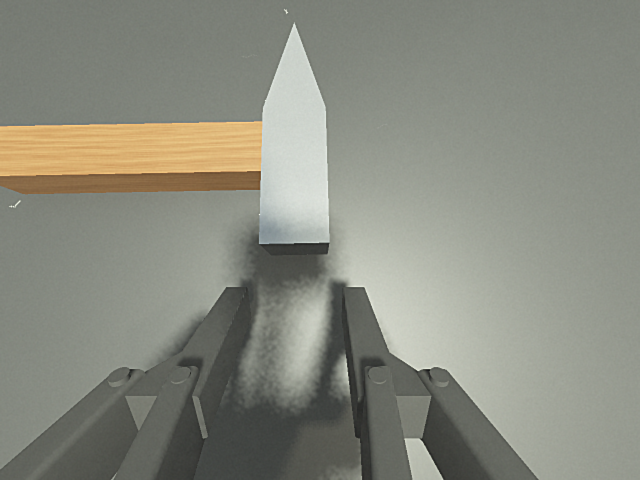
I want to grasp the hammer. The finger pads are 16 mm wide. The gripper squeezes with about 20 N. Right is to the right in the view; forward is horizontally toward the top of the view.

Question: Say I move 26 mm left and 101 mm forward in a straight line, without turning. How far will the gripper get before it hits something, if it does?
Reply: About 25 mm
